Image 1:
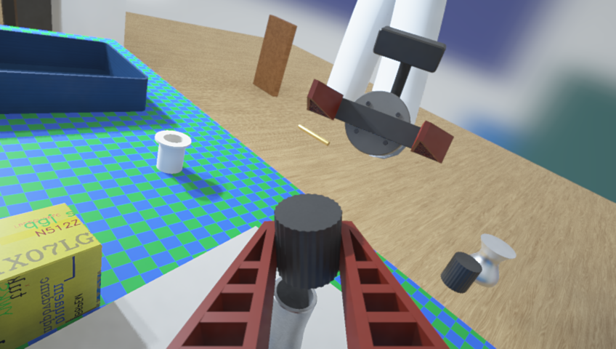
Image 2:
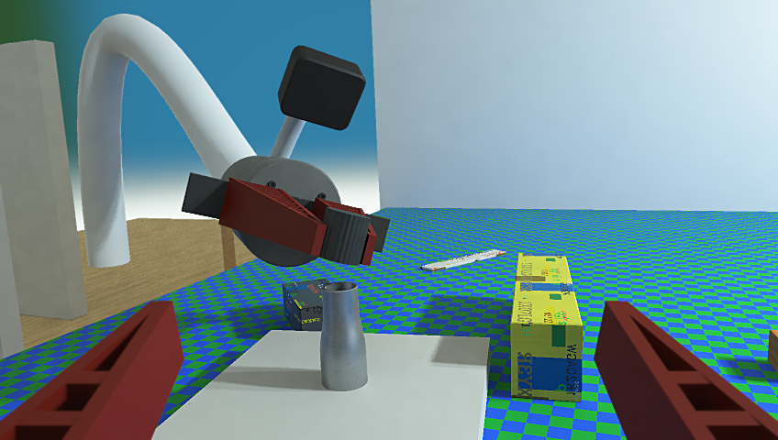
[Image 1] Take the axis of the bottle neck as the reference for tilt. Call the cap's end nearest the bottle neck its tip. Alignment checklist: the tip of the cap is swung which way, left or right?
right
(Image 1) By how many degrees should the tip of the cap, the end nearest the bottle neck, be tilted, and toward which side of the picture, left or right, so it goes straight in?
17.3° to the left
